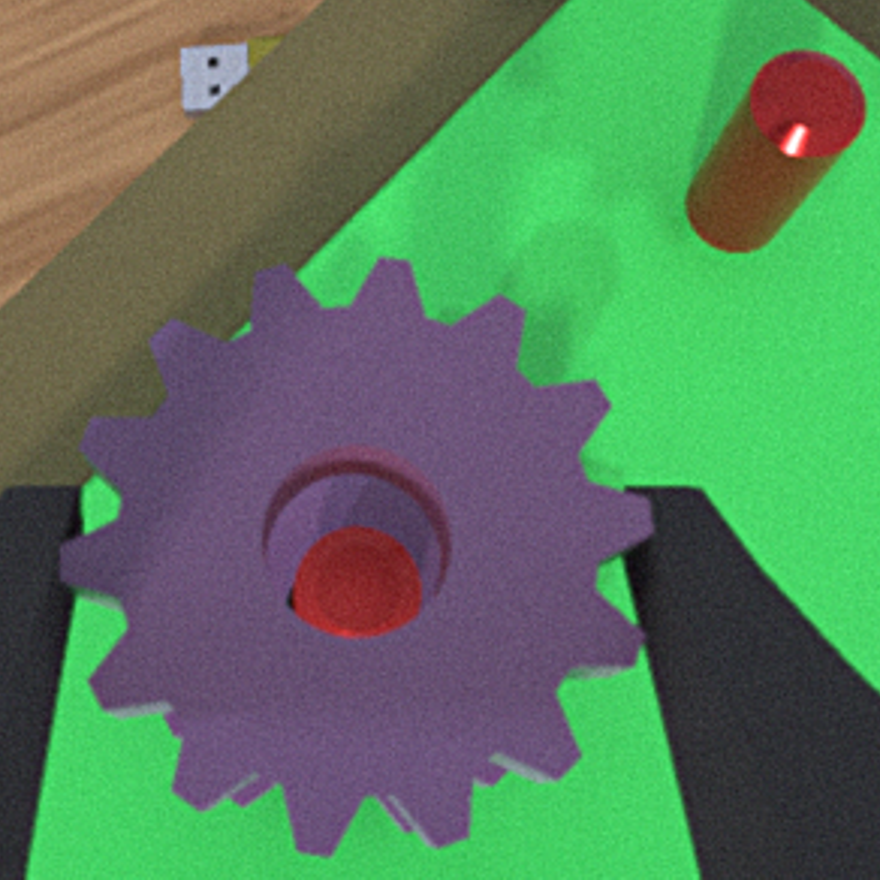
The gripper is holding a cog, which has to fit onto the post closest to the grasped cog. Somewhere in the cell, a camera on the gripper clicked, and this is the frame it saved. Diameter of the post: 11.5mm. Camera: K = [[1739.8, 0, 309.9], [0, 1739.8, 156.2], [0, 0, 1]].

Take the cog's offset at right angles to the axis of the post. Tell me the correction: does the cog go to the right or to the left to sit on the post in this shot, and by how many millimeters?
To the right, 0.9 millimeters
